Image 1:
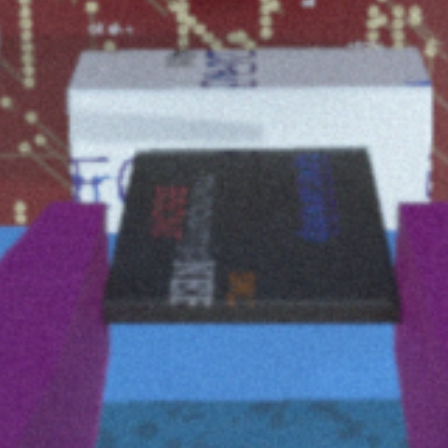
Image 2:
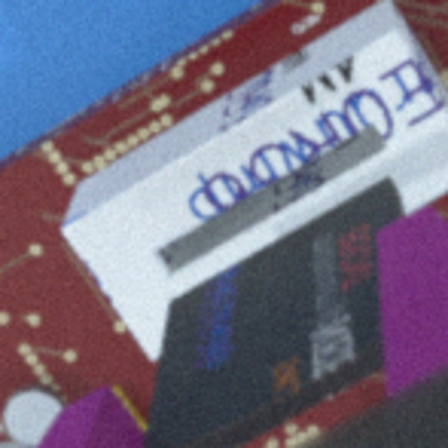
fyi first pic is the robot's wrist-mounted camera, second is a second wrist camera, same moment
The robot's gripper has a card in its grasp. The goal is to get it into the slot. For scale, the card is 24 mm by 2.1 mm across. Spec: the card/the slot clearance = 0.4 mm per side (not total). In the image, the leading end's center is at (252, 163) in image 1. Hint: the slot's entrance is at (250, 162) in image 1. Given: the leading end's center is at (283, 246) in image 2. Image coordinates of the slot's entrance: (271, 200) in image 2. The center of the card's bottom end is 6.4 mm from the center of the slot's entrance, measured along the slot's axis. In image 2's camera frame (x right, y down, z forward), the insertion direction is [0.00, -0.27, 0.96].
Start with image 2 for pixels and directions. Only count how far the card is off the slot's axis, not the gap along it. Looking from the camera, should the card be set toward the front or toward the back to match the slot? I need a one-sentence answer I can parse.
It should be set toward the front.
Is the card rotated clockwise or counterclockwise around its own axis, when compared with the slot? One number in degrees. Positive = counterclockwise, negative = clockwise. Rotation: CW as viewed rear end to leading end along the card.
-1
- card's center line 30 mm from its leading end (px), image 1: (252, 302)
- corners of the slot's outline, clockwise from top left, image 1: (133, 150), (367, 148), (367, 173), (134, 175)
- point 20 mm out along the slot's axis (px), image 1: (250, 243)
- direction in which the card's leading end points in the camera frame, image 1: [0.00, -0.27, 0.96]
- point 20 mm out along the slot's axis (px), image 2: (269, 282)
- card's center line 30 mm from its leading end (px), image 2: (283, 397)
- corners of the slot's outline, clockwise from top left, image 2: (156, 252), (374, 123), (389, 148), (172, 275)
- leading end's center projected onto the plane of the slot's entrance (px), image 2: (283, 222)
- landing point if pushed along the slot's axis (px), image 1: (252, 140)
